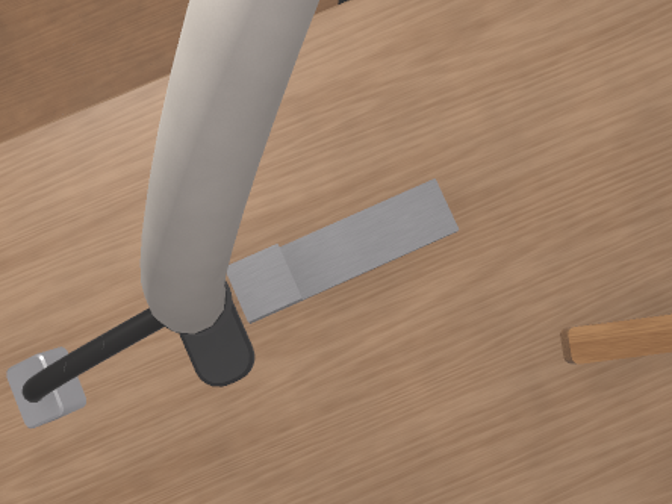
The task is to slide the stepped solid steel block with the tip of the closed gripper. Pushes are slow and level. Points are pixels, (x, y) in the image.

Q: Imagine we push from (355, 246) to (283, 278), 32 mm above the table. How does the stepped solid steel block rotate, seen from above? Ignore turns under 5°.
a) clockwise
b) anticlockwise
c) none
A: c
